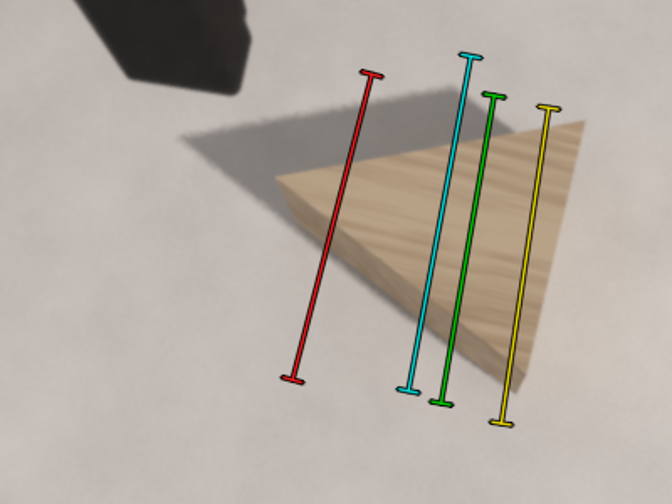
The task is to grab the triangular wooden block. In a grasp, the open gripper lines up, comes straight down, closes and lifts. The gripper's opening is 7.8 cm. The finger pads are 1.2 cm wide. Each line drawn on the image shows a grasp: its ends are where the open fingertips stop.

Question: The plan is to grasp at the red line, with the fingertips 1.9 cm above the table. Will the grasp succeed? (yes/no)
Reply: yes
